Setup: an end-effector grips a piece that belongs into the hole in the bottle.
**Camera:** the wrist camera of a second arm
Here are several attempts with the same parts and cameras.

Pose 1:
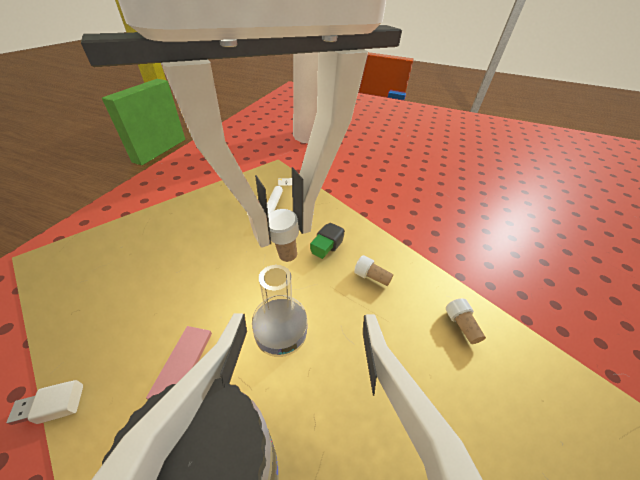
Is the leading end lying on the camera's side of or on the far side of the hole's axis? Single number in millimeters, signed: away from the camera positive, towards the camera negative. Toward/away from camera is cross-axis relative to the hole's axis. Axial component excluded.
15
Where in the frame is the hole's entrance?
(275, 277)

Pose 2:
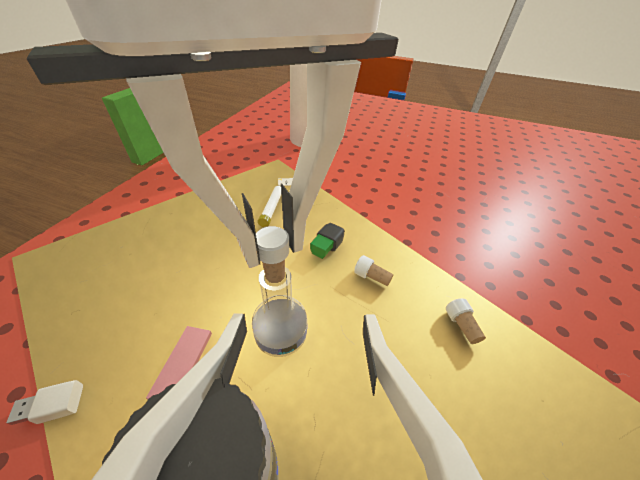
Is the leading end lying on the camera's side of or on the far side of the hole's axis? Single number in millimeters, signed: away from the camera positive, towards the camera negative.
0
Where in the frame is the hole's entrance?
(275, 277)

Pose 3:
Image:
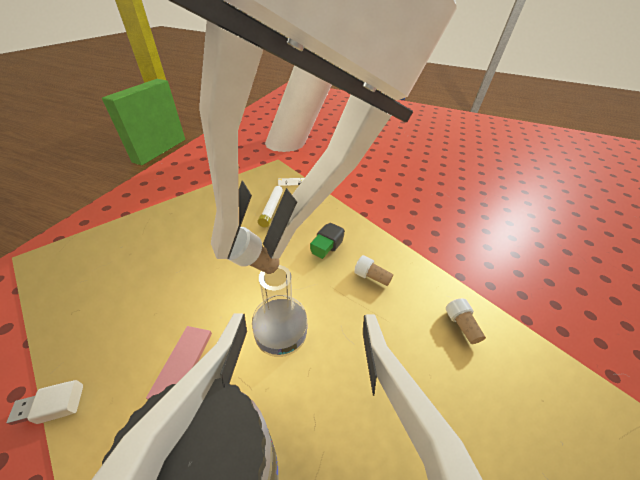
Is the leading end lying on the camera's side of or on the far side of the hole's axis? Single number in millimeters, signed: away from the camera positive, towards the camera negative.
4
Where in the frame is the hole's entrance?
(275, 277)

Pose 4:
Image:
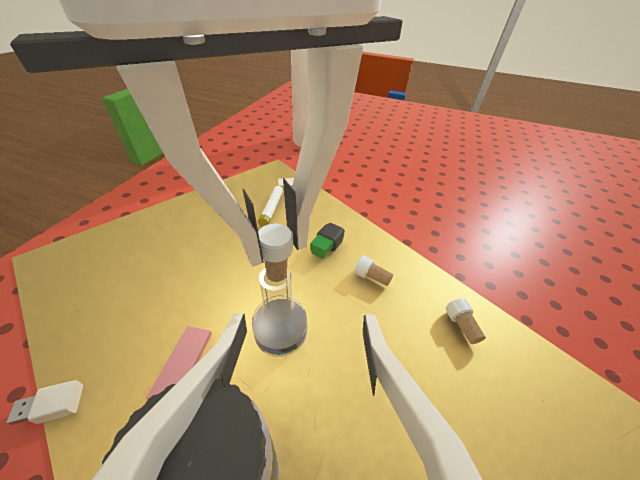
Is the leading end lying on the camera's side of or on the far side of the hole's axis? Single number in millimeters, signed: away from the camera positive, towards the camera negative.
-2
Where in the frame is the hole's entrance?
(275, 277)

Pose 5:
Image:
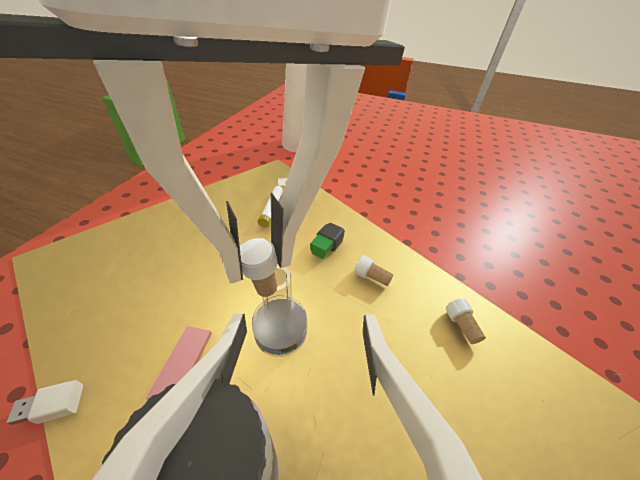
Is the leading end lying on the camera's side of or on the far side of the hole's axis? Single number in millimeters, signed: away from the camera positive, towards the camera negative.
-11
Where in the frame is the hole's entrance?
(275, 277)

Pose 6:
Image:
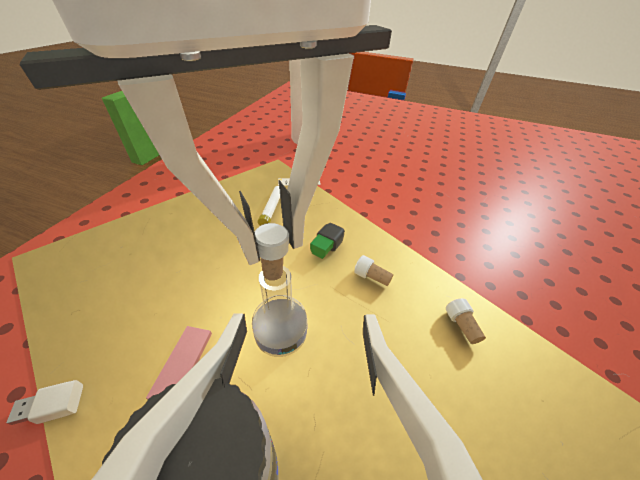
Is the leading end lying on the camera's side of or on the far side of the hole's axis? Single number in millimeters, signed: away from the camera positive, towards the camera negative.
2
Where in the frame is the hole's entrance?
(275, 277)

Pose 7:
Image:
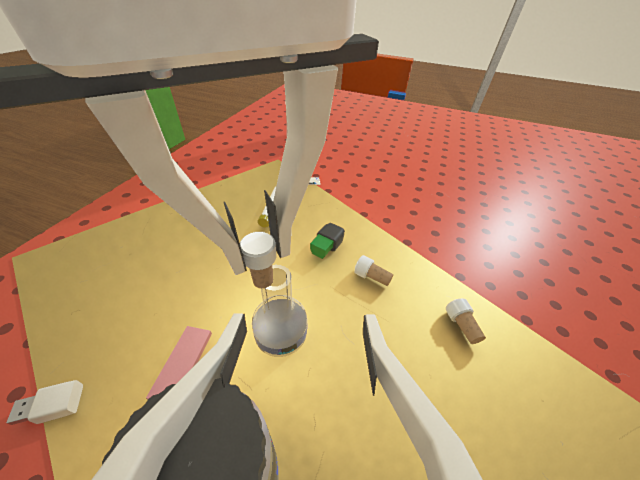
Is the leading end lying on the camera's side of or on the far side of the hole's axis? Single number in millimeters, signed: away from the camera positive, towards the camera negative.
-1
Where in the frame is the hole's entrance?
(275, 277)

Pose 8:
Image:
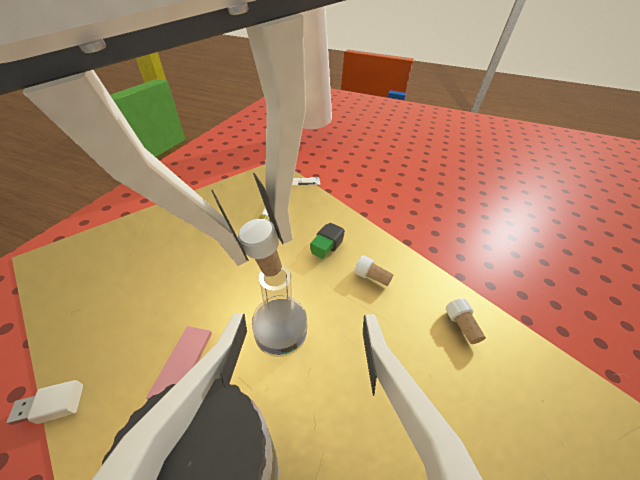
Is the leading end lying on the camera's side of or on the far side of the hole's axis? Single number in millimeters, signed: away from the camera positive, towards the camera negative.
-1
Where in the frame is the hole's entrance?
(275, 277)
